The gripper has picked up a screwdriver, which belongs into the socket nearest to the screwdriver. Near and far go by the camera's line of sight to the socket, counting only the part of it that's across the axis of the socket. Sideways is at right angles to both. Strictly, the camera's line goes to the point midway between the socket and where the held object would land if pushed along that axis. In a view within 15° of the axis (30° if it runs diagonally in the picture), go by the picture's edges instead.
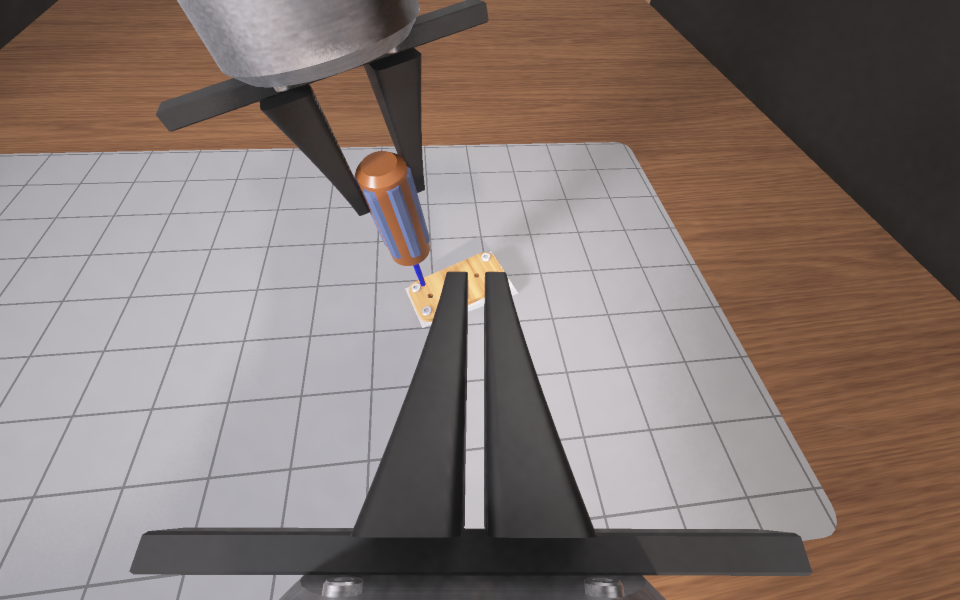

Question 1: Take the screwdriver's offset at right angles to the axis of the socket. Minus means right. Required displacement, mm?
-1.8 mm
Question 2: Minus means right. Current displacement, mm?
1.8 mm
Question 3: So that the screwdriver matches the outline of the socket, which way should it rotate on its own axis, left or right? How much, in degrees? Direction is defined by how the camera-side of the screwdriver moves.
Hard to tell from this view: somewhere between 24° left and 27° right. A closer look or another angle would help.
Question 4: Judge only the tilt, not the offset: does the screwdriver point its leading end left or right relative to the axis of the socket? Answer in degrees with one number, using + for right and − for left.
-1
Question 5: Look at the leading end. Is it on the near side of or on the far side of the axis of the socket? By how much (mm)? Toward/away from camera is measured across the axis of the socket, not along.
Far side, 1.5 mm
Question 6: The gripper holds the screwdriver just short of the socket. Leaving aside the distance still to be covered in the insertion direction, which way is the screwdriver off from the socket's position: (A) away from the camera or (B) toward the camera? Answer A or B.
A
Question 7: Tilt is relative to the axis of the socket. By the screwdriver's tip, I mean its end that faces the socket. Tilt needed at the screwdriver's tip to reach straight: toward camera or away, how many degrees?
Toward, 2°
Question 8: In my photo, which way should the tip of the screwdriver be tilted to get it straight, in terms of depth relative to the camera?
Toward the camera
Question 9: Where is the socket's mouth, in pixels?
x=430, y=295
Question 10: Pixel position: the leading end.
x=423, y=284
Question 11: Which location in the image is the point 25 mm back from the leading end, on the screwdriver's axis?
x=414, y=259
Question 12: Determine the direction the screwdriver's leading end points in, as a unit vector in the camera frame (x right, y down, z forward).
[0.06, 0.49, 0.87]
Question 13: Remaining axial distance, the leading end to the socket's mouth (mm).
11.5 mm
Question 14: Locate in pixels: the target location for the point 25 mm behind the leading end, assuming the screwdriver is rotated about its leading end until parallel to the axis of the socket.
x=412, y=258
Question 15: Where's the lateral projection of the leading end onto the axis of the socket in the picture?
x=426, y=285
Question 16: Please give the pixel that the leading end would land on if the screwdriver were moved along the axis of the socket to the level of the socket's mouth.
x=427, y=294
